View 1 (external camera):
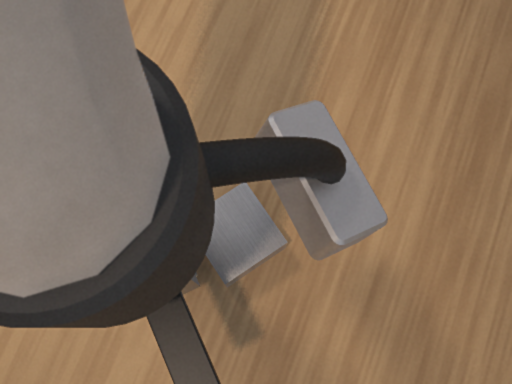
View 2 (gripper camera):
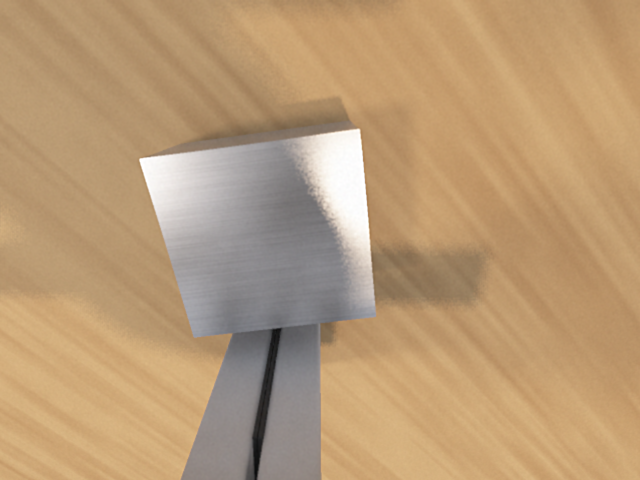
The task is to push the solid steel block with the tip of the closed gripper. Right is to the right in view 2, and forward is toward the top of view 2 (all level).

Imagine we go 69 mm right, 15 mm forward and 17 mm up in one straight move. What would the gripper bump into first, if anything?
Nothing
